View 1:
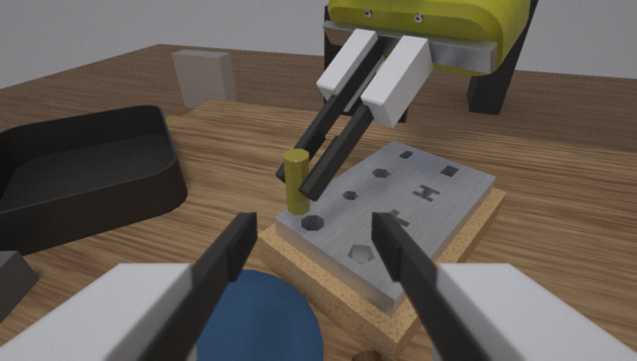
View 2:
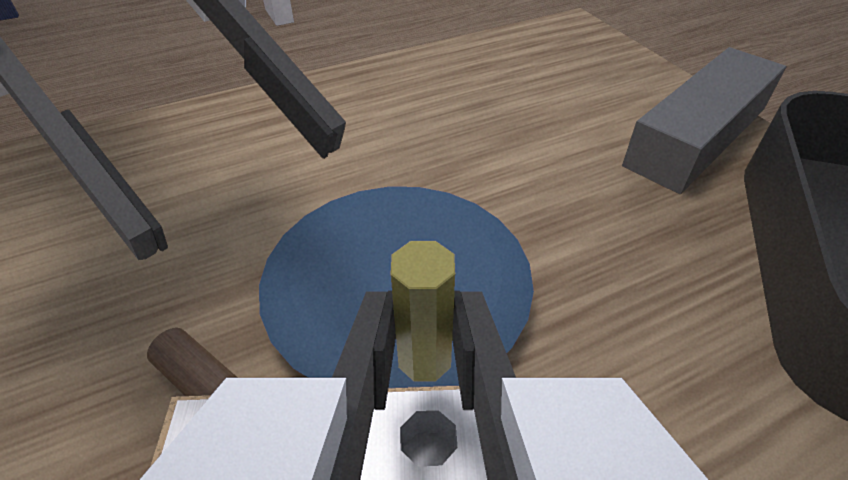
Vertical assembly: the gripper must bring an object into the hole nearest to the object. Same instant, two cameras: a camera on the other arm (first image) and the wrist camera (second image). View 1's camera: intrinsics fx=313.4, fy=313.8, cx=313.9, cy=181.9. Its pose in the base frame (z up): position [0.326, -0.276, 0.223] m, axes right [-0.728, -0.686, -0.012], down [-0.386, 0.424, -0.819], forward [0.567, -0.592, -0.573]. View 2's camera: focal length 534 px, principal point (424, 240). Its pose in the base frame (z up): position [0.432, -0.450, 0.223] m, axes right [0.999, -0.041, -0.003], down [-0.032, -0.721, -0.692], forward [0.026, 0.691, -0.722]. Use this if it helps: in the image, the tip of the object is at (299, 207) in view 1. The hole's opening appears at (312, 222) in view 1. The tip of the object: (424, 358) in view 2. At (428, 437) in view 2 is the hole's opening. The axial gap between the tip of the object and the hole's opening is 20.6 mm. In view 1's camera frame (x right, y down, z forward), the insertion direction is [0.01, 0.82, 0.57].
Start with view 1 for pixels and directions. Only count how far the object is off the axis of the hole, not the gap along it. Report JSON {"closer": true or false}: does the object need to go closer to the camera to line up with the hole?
{"closer": false}
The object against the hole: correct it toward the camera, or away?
away
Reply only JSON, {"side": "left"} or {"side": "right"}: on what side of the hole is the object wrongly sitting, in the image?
{"side": "left"}
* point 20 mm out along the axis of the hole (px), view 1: (312, 199)
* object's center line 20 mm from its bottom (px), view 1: (297, 181)
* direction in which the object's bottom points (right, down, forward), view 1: [0.01, 0.81, 0.58]
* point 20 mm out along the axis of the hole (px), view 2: (428, 402)
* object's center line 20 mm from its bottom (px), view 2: (423, 312)
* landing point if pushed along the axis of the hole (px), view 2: (425, 396)
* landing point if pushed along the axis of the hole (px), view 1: (300, 232)
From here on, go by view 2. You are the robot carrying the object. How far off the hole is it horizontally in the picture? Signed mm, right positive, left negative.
-1 mm
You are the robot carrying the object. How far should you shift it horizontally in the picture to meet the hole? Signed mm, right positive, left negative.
+1 mm
